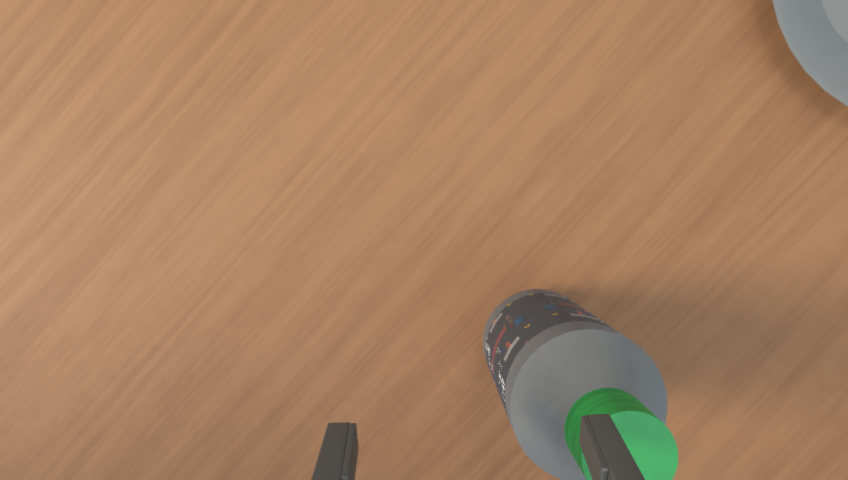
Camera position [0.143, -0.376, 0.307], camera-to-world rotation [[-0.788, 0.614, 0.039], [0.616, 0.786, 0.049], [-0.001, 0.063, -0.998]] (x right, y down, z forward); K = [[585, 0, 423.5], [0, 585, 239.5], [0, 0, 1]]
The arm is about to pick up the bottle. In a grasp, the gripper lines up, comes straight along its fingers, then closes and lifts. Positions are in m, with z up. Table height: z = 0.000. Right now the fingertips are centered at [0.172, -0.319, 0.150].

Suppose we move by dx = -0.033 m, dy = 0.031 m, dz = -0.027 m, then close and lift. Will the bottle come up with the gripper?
Yes
